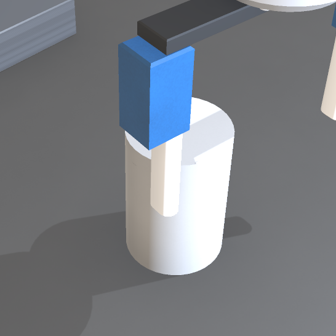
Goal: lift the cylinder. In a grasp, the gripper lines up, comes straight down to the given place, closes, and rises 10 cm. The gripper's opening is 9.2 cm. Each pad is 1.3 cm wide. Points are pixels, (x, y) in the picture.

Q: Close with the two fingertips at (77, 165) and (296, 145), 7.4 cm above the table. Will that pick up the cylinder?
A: No.
